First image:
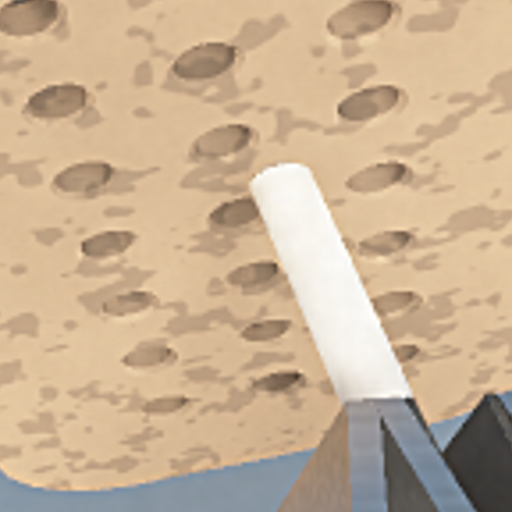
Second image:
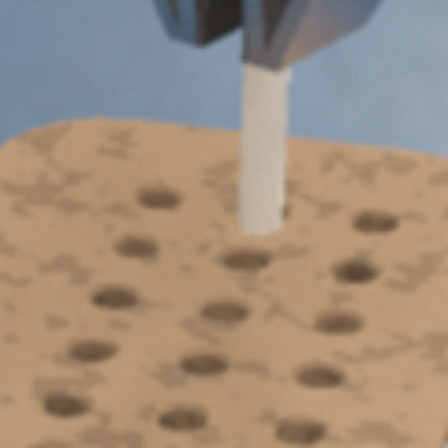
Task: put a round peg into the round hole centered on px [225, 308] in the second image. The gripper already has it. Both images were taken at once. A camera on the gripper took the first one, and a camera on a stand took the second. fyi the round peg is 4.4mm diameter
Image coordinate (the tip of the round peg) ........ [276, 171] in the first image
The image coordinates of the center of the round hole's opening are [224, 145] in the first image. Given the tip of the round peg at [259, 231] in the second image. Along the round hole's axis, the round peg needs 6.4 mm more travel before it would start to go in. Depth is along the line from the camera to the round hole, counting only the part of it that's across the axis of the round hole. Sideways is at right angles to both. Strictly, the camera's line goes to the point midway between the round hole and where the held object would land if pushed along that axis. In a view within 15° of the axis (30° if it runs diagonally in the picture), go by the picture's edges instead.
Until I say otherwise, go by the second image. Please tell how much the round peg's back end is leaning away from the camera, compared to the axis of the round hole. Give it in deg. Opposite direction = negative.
-1
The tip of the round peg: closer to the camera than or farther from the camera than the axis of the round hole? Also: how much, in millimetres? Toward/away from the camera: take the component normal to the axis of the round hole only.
farther, 4.5 mm
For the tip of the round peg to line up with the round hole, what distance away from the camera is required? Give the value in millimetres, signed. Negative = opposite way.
-4.5
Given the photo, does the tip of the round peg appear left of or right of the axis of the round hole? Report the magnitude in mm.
right, 3.1 mm
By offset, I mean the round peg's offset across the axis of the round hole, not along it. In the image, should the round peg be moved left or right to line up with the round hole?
Left
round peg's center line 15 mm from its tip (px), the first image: [357, 357]
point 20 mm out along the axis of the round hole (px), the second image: [232, 126]
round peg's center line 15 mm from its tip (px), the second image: [265, 96]
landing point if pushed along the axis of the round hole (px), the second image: [257, 288]
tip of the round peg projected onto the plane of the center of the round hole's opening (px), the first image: [246, 103]
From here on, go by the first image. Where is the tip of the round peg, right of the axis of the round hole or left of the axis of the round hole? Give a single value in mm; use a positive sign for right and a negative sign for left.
+2.8
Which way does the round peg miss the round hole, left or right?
right
